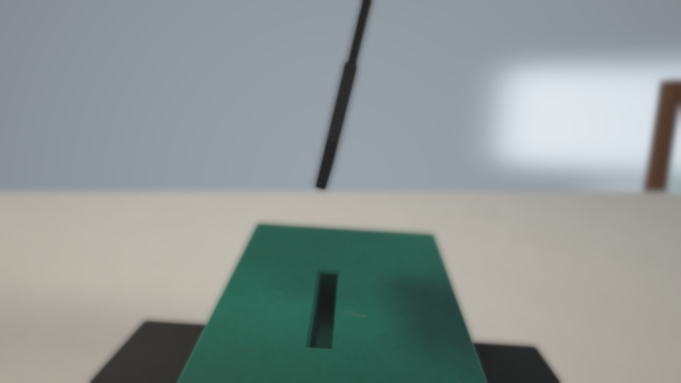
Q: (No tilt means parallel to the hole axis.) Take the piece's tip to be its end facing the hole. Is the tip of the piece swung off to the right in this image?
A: No.
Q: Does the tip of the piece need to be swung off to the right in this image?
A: Yes.
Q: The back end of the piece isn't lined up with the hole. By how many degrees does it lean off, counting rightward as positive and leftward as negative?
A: +11°
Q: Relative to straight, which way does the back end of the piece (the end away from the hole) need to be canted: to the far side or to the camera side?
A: Camera side
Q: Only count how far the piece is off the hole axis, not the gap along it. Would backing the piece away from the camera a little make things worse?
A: Yes
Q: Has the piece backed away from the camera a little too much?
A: Yes
